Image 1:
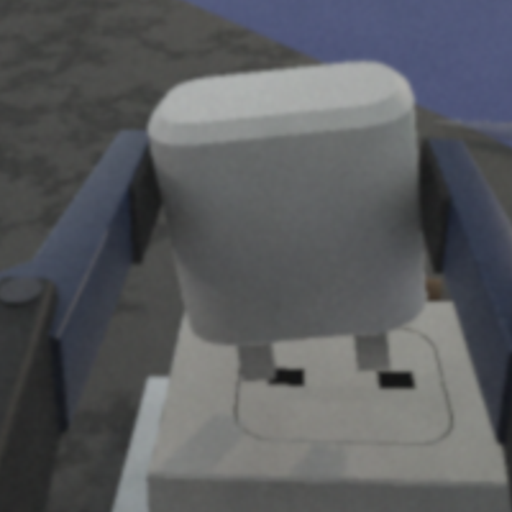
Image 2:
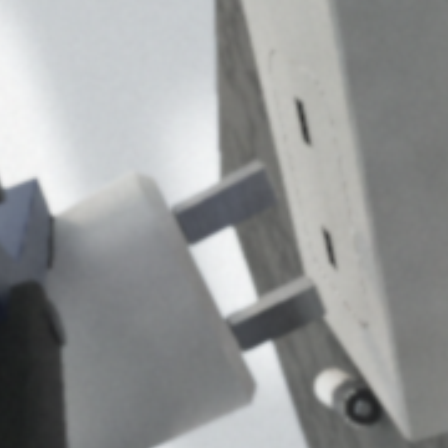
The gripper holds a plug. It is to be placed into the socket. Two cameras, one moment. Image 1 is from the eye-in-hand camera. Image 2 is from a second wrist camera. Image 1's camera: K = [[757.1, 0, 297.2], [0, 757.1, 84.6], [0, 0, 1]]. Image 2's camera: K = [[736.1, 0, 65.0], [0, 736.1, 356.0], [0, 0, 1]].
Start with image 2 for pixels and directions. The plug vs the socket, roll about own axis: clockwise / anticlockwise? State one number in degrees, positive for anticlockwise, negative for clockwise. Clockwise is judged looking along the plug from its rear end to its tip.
0
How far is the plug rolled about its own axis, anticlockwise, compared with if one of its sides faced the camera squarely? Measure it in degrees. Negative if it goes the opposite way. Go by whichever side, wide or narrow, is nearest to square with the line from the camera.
-27
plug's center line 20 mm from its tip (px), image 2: (182, 296)
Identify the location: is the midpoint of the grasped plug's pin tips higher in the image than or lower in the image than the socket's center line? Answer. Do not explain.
lower
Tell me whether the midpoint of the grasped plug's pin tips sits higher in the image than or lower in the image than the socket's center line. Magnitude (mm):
7 mm lower
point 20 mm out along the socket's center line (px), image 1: (346, 294)
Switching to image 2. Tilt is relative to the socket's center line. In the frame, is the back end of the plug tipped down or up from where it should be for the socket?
down
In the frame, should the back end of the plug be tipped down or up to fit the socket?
up
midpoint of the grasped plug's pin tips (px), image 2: (295, 239)
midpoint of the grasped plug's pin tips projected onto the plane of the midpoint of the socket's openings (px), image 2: (331, 227)
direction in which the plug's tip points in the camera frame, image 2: [0.87, -0.44, -0.21]
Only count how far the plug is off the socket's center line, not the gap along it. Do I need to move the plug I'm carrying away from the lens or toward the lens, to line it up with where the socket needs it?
I need to move it away from the lens.
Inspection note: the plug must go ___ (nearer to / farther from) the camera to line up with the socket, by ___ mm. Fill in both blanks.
Farther from, 2 mm
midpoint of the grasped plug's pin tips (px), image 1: (316, 370)
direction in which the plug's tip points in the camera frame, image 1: [0.12, 0.92, 0.38]
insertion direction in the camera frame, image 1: [-0.03, 0.94, 0.35]
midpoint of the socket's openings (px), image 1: (341, 378)
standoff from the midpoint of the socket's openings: 6 mm
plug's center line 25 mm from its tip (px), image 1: (301, 262)
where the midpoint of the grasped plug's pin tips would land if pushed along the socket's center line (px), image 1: (315, 393)
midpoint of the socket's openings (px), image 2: (316, 188)
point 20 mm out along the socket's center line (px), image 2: (196, 230)
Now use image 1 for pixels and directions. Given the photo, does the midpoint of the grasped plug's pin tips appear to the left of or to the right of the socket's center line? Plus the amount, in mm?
5 mm left
